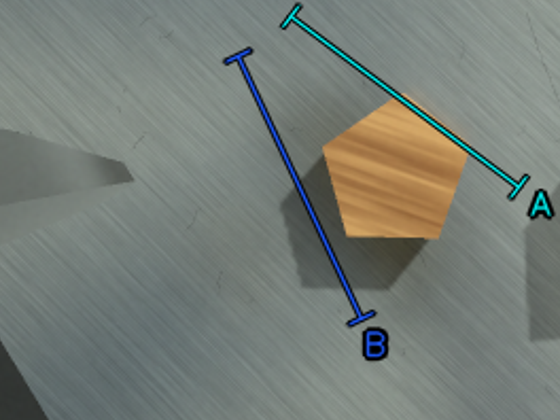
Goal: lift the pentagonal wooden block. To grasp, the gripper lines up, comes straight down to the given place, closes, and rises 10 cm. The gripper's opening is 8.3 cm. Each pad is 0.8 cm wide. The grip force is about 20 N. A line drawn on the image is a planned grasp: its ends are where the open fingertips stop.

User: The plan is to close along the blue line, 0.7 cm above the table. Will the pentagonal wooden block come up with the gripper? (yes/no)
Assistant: no
